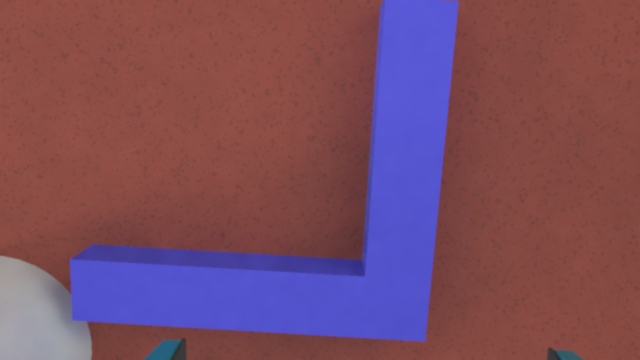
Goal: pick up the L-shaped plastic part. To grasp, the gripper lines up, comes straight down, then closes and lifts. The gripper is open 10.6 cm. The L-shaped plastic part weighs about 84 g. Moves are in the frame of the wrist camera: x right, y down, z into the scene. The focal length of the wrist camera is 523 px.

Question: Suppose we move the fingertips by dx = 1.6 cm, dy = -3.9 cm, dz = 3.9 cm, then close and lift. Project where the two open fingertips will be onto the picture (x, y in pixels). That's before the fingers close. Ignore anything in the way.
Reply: [257, 210] and [544, 216]

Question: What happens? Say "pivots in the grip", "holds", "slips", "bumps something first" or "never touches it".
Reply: holds
